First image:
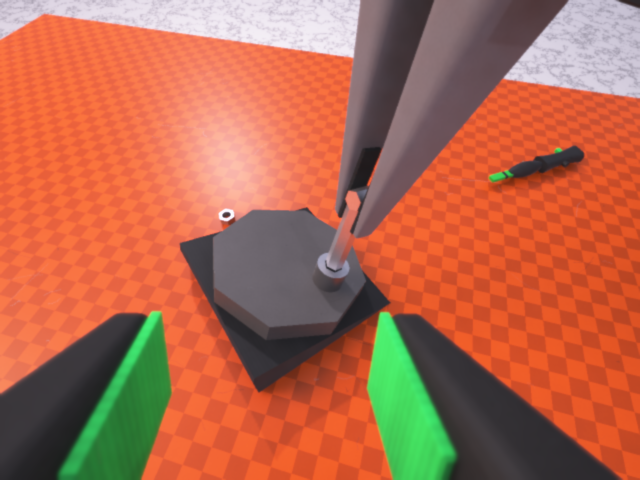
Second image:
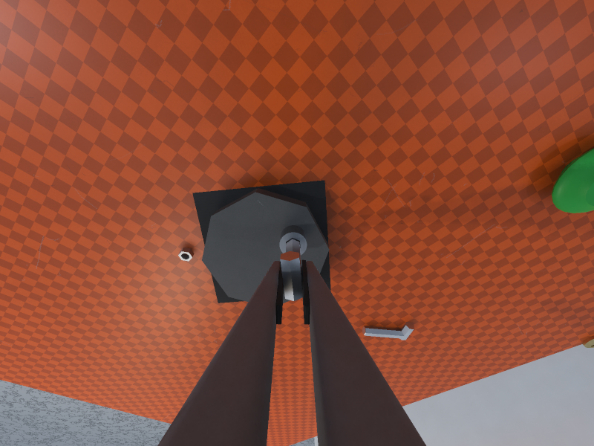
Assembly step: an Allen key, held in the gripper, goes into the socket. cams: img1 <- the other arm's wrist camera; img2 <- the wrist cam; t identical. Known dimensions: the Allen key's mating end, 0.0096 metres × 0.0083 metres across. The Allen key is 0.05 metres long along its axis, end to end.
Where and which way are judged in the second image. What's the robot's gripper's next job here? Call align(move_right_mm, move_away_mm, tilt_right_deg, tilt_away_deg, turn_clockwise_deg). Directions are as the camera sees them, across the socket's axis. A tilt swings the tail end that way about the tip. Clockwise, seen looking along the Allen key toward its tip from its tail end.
align(0.0, 0.0, 0, 0, 0)
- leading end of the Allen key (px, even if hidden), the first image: (333, 264)
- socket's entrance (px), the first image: (333, 265)
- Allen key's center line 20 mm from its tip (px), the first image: (344, 237)
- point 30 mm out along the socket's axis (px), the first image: (350, 224)
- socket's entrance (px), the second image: (293, 245)
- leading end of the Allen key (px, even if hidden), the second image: (293, 245)
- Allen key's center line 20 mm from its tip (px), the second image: (293, 260)
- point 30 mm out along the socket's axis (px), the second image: (293, 269)
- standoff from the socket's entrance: 0.8 mm
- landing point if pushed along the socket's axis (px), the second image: (293, 245)
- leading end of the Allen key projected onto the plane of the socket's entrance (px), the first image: (333, 265)

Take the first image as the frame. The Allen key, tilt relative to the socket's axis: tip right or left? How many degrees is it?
0°
